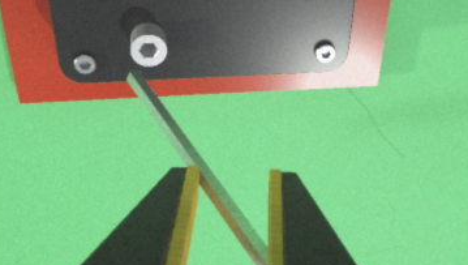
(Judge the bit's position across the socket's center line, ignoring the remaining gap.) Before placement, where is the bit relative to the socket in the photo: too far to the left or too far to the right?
It's too far to the left.

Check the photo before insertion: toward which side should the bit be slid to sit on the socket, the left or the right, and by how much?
The right, 3.1 mm

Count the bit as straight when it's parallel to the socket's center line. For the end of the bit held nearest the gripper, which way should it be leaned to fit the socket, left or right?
left

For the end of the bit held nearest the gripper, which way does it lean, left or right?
right
